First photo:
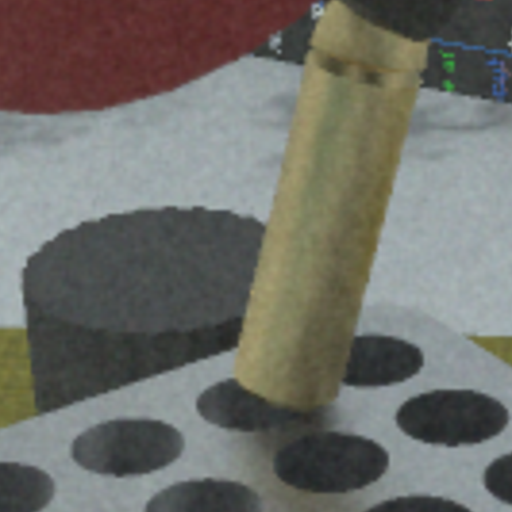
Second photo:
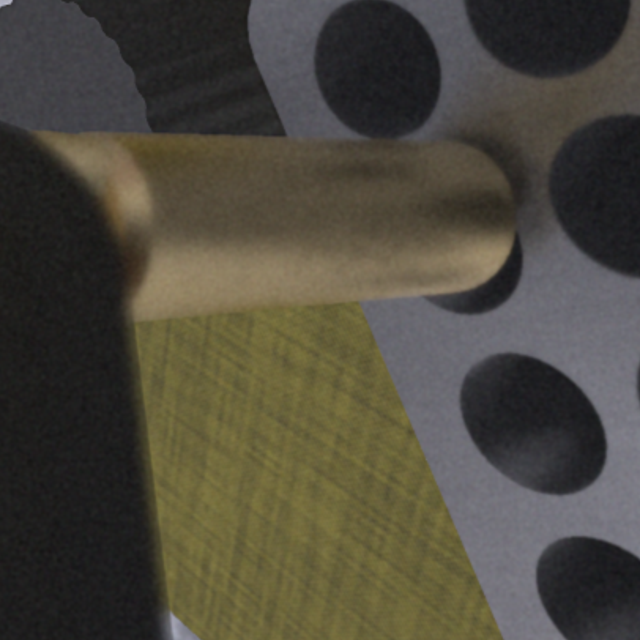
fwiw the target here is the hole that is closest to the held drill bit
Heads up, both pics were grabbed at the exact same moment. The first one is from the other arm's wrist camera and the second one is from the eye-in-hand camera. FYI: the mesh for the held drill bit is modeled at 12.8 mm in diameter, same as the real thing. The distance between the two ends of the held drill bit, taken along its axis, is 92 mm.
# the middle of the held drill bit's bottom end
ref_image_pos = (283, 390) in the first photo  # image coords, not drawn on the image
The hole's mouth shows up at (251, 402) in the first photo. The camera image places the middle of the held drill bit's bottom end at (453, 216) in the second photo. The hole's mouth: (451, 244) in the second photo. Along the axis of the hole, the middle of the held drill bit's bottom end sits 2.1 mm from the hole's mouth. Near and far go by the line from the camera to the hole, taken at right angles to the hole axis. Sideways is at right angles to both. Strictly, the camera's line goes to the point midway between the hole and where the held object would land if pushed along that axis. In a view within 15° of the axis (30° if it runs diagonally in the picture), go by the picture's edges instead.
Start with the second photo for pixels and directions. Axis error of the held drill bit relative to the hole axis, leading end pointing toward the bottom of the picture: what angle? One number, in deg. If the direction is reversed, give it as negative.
15
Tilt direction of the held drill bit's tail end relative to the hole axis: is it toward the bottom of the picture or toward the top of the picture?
up
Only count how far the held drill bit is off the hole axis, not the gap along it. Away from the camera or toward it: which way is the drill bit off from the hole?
toward
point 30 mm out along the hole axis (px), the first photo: (238, 171)
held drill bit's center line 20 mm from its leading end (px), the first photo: (322, 235)
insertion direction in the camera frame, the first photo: [0.05, 0.84, 0.55]
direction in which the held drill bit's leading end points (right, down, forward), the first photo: [-0.22, 0.86, 0.46]
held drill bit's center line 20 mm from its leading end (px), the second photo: (294, 221)
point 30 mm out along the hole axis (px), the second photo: (219, 367)
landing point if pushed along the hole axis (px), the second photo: (468, 209)
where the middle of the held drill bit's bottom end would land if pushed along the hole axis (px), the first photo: (284, 406)
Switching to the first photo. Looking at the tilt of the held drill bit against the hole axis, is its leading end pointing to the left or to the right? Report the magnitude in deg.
15° left
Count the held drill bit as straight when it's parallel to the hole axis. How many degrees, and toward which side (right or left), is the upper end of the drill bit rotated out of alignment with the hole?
15° to the right
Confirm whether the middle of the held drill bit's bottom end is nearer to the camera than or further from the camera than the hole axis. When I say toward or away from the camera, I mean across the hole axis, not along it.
nearer
